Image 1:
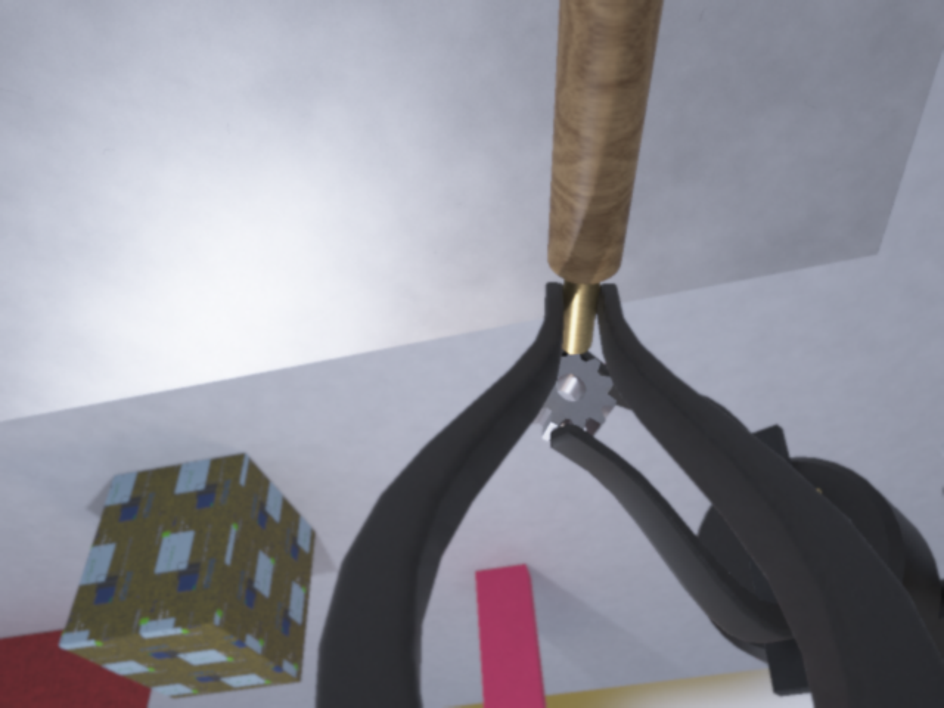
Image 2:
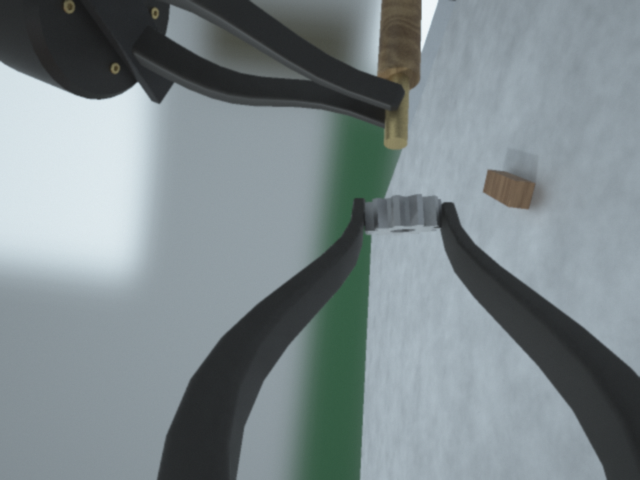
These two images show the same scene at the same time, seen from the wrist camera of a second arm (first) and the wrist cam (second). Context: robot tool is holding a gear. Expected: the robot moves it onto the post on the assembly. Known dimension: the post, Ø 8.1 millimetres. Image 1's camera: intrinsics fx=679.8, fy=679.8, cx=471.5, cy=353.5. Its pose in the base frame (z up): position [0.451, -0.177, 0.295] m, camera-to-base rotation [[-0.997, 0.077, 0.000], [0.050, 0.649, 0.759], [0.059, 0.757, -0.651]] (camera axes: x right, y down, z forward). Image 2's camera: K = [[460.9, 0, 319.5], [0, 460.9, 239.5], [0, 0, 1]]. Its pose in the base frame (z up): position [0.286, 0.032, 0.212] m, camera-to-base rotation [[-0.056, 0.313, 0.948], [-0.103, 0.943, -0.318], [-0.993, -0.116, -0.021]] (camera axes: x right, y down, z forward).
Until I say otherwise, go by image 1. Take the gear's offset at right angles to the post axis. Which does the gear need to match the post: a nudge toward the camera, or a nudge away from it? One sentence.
It needs a nudge toward the camera.
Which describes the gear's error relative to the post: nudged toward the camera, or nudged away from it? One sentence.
It's nudged away from the camera.
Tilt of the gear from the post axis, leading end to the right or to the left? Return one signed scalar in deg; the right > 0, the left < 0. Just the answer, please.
+13
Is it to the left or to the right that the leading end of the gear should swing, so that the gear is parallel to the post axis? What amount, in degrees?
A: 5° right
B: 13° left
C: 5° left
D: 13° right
B
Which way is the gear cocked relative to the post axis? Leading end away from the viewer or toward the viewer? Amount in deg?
5° toward
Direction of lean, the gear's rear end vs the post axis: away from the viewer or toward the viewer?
away
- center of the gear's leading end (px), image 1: [571, 387]
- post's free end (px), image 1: [575, 341]
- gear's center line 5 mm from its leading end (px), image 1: [566, 396]
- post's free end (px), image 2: [395, 143]
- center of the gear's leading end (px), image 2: [401, 202]
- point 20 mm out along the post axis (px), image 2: [393, 196]
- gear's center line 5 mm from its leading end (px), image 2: [402, 217]
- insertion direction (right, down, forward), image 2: [0.09, -0.94, 0.32]
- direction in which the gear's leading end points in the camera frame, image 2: [-0.04, -0.99, 0.11]
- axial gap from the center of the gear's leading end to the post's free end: 22 mm
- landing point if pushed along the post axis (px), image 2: [403, 143]
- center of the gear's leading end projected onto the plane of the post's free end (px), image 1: [576, 333]
